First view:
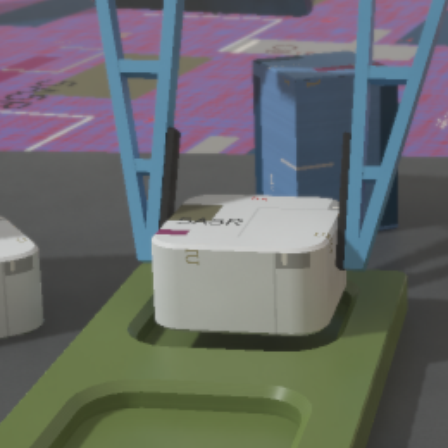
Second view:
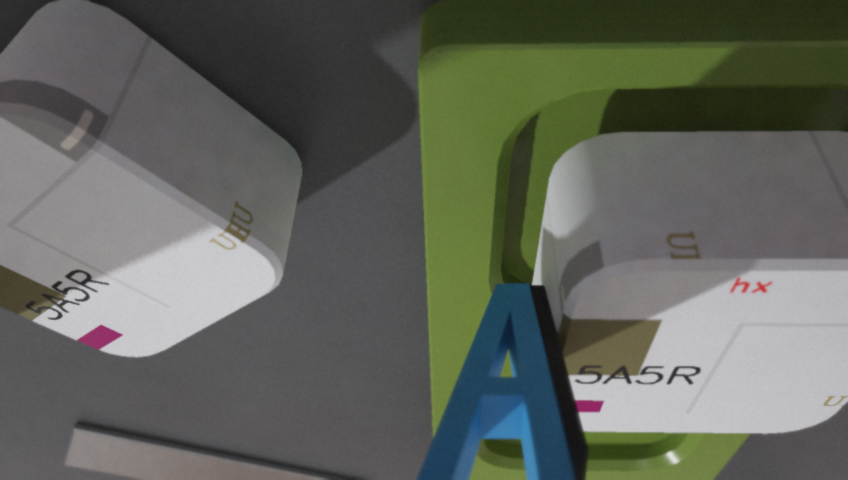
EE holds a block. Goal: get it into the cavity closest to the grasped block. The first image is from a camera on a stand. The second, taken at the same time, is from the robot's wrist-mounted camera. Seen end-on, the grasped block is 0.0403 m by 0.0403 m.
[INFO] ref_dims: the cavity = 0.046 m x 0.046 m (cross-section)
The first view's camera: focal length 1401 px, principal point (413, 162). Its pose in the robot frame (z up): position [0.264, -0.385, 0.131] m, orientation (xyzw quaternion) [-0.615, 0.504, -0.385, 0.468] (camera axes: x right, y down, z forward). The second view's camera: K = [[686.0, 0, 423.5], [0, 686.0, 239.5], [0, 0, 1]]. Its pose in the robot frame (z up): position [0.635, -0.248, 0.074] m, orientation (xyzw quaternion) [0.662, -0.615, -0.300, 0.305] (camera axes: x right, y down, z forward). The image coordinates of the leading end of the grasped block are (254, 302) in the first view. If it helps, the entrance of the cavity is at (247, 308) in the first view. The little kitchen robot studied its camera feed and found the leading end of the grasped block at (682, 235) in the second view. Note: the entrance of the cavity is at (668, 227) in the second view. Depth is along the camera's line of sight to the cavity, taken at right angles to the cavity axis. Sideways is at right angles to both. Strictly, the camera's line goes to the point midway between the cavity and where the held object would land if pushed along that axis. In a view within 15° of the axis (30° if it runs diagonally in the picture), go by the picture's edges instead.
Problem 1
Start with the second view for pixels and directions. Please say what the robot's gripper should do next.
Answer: It's lined up and straight, so slide it straight in.
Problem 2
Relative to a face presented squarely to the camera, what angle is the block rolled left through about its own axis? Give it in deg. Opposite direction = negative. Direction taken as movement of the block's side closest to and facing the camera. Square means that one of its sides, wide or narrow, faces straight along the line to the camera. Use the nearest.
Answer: -24
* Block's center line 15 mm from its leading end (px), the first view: (252, 242)
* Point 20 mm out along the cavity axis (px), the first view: (245, 227)
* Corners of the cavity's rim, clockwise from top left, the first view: (179, 271), (357, 278), (327, 350), (124, 341)
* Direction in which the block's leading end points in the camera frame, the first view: [0.00, 0.96, 0.26]
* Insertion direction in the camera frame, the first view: [0.00, 0.96, 0.26]
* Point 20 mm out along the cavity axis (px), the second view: (701, 350)
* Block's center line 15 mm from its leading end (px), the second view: (708, 326)
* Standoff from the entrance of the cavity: 1.5 mm
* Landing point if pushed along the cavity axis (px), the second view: (680, 227)
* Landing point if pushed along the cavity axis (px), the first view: (254, 308)
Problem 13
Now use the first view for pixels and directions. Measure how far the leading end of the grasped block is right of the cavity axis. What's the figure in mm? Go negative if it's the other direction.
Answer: 1.6
